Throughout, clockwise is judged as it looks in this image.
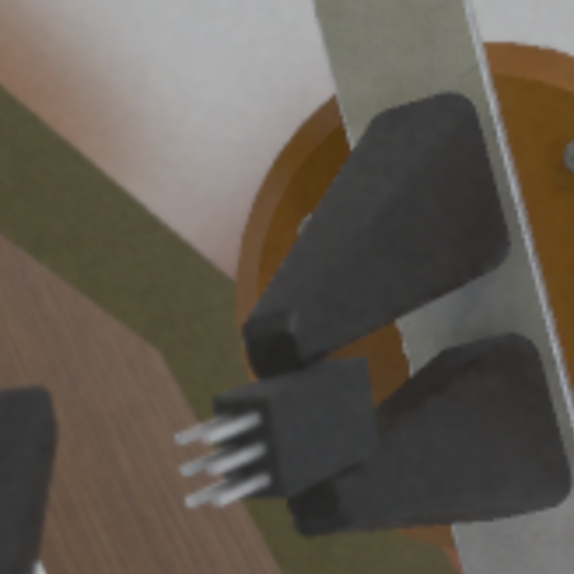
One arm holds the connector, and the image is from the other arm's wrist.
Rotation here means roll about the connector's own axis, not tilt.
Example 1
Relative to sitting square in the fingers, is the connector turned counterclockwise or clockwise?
clockwise

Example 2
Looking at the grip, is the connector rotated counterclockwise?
no
